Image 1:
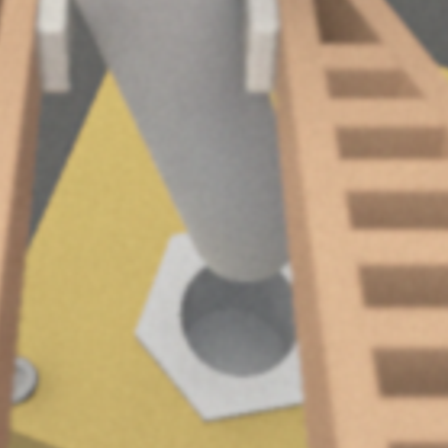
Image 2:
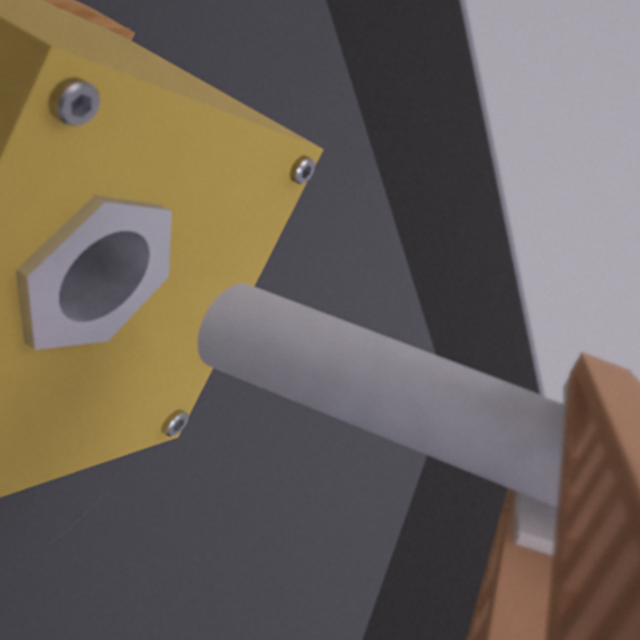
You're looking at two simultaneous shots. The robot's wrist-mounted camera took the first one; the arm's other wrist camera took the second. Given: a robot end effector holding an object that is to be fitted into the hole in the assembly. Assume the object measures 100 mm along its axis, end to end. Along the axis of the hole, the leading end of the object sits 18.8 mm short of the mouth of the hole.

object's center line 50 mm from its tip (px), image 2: (519, 438)
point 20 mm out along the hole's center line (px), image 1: (249, 261)
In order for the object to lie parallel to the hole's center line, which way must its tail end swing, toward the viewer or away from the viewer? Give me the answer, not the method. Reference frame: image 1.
away
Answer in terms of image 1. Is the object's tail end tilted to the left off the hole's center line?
yes
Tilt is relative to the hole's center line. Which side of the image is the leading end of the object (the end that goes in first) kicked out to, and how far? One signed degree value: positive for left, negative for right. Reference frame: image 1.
-11°
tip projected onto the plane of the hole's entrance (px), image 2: (133, 267)
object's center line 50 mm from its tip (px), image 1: (173, 27)
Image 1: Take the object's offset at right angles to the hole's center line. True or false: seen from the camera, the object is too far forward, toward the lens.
False
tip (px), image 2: (230, 325)
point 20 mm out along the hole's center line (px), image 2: (213, 340)
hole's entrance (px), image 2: (106, 276)
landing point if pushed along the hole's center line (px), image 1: (239, 277)
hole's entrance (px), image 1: (240, 314)
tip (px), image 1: (247, 225)
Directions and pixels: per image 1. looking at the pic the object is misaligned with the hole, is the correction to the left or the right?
to the right
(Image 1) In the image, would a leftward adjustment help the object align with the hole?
No
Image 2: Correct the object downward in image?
Yes
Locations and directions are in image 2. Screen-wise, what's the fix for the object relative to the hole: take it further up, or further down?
Take it further down on the screen.
